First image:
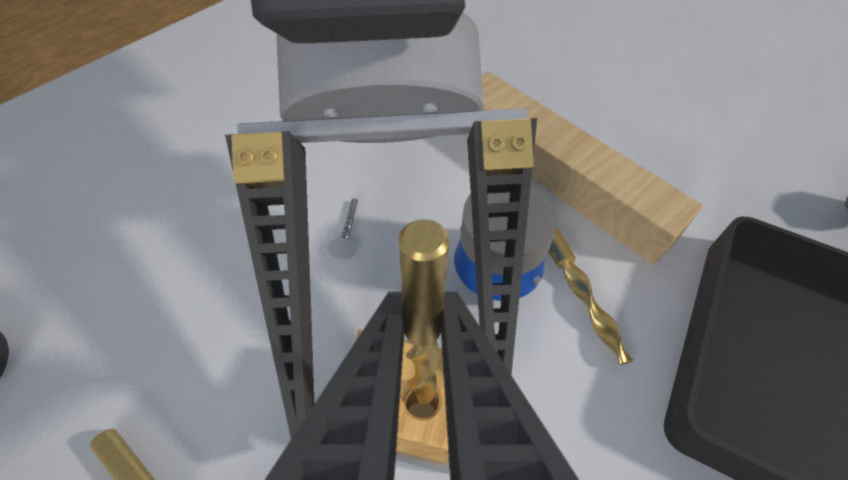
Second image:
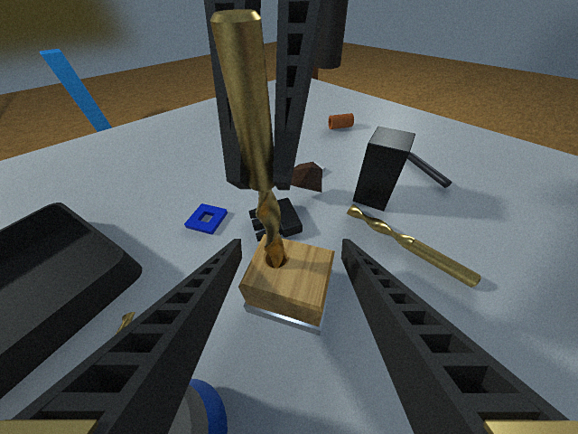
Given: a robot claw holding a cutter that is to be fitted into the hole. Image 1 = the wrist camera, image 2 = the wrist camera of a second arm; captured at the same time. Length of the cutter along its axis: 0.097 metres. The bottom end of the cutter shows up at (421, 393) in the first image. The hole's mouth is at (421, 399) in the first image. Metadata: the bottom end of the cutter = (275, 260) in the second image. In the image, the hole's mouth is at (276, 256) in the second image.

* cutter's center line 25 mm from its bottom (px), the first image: (422, 367)
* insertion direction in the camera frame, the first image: [0.00, 0.56, 0.83]
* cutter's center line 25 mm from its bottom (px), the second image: (271, 232)
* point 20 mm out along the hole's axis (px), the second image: (273, 234)
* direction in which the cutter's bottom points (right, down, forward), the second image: [0.02, 0.66, 0.75]
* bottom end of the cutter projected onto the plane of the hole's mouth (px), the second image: (275, 260)
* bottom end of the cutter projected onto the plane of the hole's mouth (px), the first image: (421, 393)
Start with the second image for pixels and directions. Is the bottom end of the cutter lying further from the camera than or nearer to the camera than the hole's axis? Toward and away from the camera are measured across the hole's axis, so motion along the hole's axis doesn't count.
nearer
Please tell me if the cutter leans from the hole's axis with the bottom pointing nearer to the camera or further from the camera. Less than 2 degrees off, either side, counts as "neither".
neither
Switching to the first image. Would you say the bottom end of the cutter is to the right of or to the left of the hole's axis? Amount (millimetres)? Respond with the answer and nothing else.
0.0 mm
